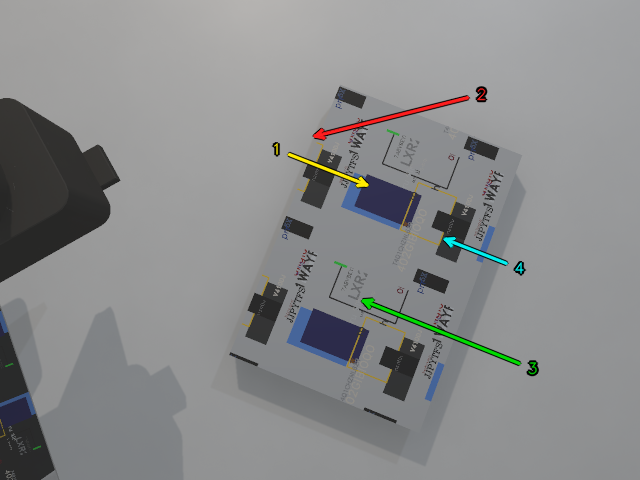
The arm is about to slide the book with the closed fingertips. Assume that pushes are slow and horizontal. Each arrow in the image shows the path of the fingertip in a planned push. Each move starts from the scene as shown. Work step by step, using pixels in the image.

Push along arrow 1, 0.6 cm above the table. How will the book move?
Center of mass: (376, 254)
Path: (289, 154) to (366, 184)
Looking along the push, its line passes 4.4 cm left of the center of mass.
Pushing on the left turns it clockwise.
Answer: It slides, and turns clockwise by about 20° (seen from above).

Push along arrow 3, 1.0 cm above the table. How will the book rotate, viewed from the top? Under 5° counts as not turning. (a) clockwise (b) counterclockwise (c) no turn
Center of mass: (376, 254)
Path: (519, 363) to (363, 300)
Looking along the push, its line passes 3.3 cm left of the center of mass.
Pushing on the left turns it clockwise.
Answer: a
